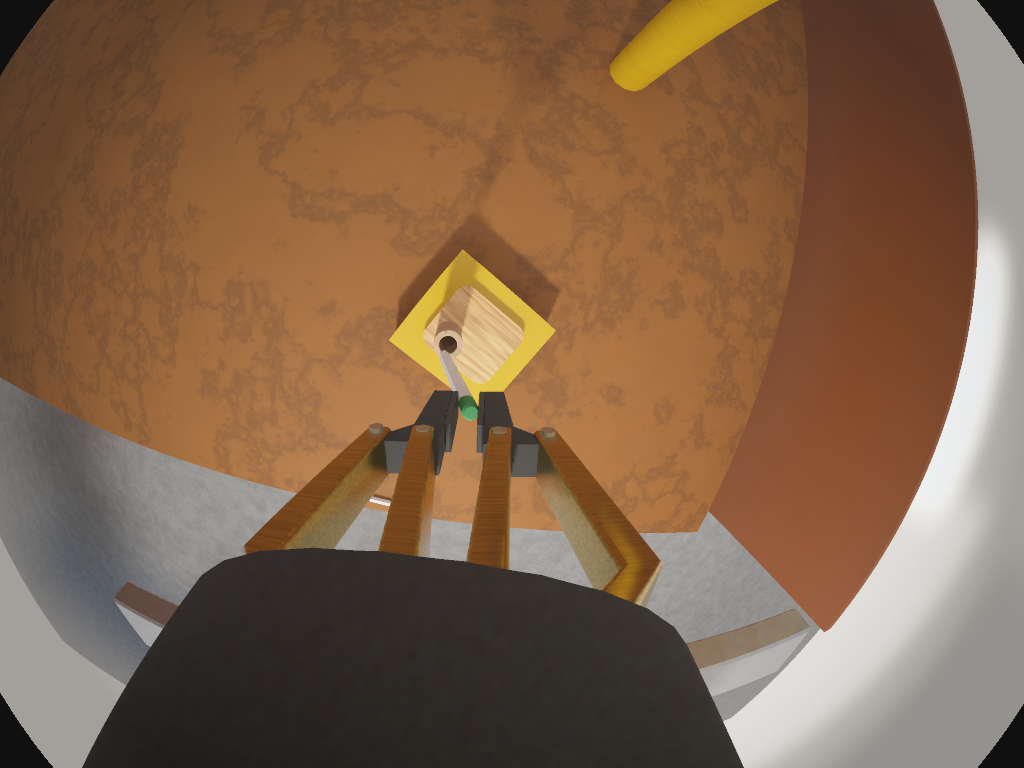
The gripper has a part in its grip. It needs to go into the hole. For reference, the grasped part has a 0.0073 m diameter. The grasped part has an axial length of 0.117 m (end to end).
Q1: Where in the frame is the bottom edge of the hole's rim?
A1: (448, 353)
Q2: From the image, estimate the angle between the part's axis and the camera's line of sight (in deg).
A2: 13
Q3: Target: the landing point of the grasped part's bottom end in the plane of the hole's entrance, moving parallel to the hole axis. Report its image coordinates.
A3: (441, 347)
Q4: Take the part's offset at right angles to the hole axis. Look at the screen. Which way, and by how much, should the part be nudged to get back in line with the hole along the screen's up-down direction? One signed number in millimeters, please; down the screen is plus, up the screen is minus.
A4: -1.5 mm
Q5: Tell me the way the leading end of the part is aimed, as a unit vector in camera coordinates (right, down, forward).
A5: [-0.29, -0.30, 0.91]
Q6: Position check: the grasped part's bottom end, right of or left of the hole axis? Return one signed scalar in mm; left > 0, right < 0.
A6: 4.4
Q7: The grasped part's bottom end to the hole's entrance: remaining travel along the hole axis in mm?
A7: Can't tell exactly from nearly end-on: roughly 0 to 28 mm. A side view would help.
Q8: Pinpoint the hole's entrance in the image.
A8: (448, 344)
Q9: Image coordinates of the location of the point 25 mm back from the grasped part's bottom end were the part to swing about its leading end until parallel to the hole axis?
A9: (440, 358)
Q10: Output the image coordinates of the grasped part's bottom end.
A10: (441, 350)
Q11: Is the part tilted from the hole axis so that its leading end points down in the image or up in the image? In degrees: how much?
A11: 1° up
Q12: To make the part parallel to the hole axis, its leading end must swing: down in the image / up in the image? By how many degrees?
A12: 1° down
